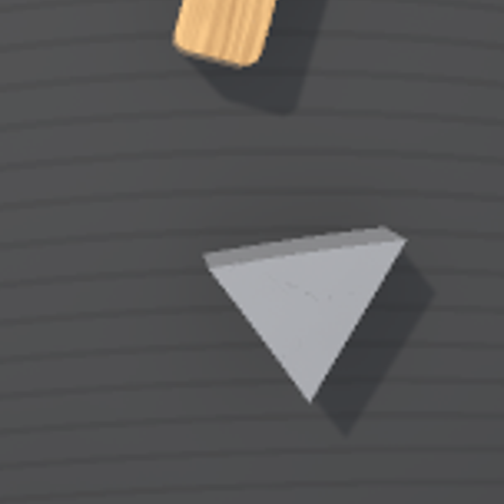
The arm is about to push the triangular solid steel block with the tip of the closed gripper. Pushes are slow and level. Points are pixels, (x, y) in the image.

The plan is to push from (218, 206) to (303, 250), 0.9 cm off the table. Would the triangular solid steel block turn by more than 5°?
Yes.
